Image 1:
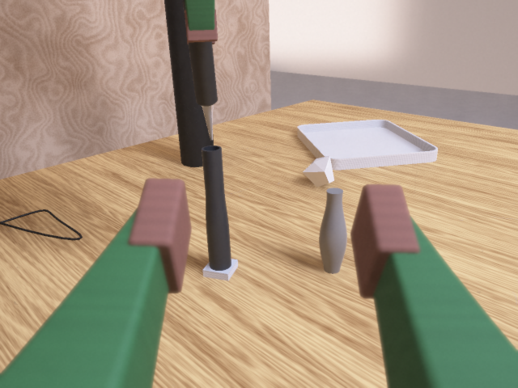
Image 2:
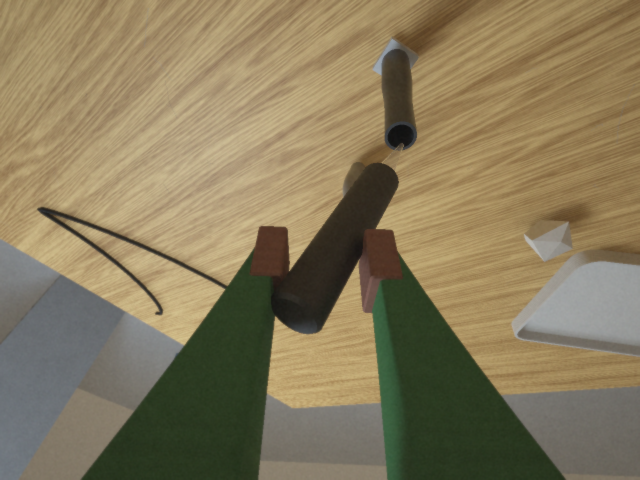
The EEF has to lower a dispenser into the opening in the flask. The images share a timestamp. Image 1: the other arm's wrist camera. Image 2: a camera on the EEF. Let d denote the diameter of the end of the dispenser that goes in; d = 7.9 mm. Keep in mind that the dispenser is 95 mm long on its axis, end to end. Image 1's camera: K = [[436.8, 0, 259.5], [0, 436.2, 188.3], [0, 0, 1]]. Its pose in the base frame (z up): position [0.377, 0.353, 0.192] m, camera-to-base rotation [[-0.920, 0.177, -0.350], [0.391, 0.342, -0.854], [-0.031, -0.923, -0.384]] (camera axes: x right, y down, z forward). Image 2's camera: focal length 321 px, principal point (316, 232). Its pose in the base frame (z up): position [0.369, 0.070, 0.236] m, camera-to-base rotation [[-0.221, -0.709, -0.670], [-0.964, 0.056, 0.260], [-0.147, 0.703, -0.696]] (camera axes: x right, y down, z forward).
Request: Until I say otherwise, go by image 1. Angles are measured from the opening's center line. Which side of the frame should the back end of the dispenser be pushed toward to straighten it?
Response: Right

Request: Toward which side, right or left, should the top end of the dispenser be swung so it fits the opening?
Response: right

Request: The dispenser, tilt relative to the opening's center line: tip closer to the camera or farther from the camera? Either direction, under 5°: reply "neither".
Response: farther

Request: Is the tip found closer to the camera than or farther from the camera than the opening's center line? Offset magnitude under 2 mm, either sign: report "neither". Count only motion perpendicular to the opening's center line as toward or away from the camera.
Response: neither

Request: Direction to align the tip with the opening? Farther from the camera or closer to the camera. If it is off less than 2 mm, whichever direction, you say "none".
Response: none

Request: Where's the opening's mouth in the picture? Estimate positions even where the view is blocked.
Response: (211, 148)

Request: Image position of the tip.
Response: (211, 139)

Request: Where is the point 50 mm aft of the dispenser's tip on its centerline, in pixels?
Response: (203, 73)

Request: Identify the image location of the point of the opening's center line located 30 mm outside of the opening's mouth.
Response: (208, 105)

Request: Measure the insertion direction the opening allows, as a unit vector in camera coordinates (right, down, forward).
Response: [0.03, 0.92, 0.38]

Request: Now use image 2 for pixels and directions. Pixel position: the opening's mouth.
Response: (400, 136)

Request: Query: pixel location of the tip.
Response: (402, 144)

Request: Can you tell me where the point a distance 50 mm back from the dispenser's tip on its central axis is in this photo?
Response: (361, 208)

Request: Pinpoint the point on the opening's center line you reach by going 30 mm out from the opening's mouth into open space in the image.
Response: (403, 176)

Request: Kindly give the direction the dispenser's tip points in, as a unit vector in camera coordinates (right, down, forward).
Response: [0.44, -0.60, 0.67]

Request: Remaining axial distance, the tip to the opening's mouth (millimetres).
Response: 6.1 mm

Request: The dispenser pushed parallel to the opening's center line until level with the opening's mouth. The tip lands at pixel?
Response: (401, 137)

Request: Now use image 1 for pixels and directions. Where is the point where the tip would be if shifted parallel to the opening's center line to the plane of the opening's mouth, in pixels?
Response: (212, 148)

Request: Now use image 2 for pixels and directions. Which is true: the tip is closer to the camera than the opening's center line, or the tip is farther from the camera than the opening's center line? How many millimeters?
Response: farther, 0.6 mm

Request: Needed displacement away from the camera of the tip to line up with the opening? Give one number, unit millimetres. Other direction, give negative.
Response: -0.6

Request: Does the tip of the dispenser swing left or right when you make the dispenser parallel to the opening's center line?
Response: left
